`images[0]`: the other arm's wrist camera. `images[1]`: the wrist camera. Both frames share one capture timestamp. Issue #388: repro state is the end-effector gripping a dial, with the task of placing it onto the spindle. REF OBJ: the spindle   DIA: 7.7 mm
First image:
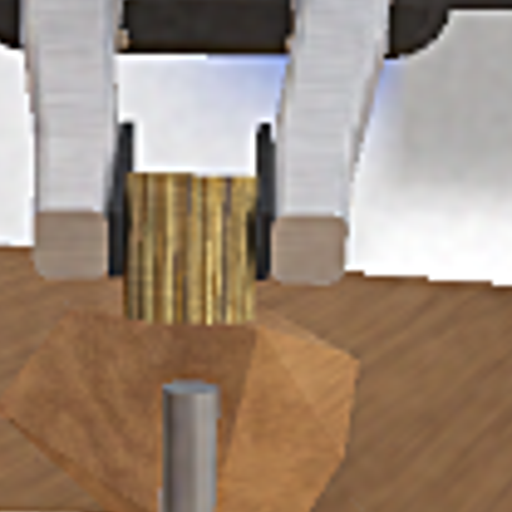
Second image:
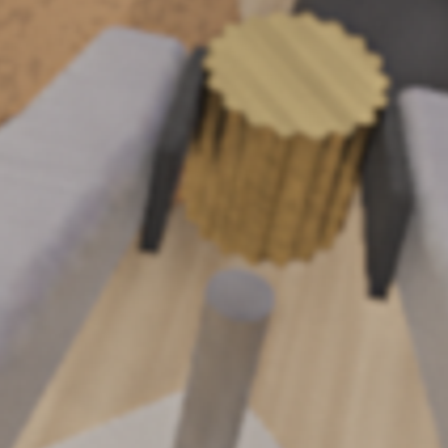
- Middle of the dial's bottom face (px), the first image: [188, 317]
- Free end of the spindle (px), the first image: [190, 387]
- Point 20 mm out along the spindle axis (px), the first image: [194, 240]
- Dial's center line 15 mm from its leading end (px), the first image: [191, 202]
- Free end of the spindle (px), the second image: [240, 294]
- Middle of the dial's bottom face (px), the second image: [264, 202]
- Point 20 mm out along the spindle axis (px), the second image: [273, 154]
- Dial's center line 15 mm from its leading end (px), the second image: [290, 99]
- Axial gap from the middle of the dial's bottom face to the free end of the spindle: 10 mm
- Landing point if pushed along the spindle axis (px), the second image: [248, 271]
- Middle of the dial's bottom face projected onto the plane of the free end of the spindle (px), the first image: [186, 393]

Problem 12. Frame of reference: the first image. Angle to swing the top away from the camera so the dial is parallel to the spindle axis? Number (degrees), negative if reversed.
-5

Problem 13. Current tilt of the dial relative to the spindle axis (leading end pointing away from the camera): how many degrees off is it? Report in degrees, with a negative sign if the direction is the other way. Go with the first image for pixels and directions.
-5

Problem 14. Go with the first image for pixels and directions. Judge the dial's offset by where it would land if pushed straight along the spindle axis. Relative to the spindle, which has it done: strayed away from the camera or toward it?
toward
